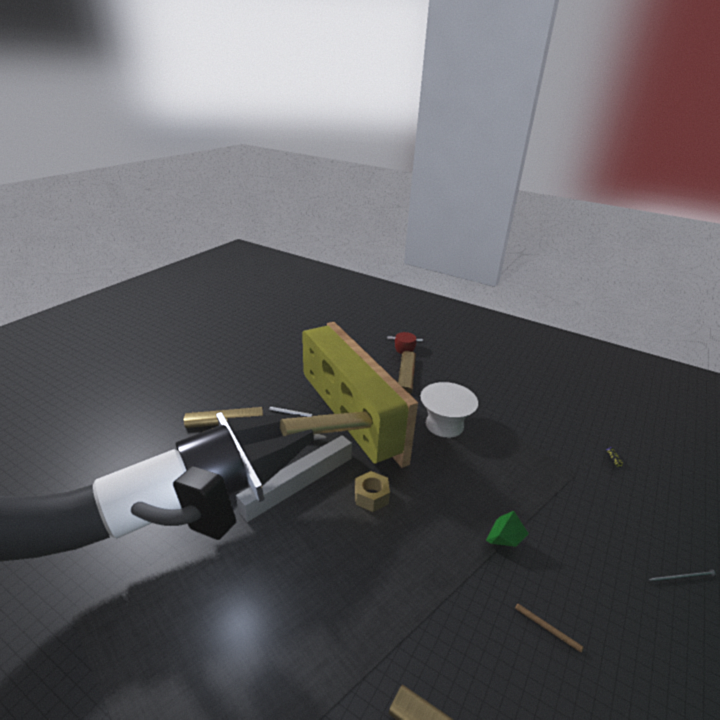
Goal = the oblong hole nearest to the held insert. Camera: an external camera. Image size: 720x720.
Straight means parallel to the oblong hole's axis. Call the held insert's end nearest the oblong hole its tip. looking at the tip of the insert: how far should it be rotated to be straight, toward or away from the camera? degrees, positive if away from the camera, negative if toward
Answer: -4.5°

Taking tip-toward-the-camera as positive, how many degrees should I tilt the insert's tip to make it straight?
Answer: 4.5 degrees

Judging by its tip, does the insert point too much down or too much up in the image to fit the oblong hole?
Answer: down

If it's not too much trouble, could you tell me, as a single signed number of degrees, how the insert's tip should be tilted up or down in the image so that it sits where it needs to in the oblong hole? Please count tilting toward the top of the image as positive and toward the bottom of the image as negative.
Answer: +10.7°

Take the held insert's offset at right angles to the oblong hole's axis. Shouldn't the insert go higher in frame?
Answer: Yes
